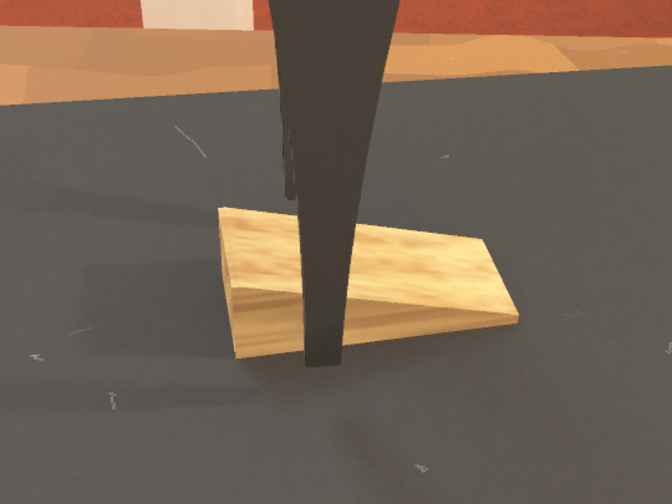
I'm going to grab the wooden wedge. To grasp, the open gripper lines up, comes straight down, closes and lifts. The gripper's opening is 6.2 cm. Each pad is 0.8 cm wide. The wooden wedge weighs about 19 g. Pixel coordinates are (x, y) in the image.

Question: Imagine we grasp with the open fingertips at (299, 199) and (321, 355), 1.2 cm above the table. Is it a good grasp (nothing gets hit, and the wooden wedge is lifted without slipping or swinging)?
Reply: Yes
